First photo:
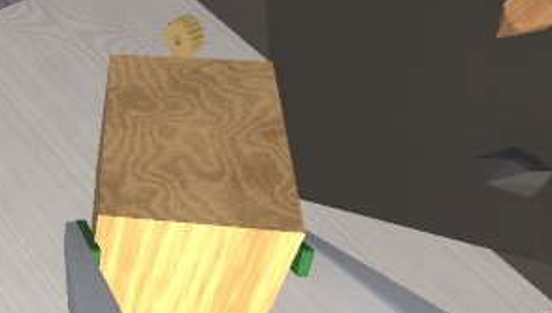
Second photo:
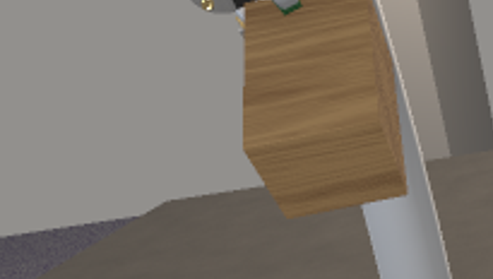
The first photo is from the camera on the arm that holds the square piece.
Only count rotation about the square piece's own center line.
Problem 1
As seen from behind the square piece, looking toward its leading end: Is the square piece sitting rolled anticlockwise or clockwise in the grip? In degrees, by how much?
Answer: Anticlockwise, 5°
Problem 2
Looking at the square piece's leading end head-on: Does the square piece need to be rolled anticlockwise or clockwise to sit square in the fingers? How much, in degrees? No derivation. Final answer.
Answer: Anticlockwise, 5°
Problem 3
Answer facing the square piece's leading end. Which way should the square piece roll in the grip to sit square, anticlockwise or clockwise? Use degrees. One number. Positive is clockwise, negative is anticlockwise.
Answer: -5
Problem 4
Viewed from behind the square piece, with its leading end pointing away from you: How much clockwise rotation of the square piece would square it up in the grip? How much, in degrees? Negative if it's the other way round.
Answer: 5
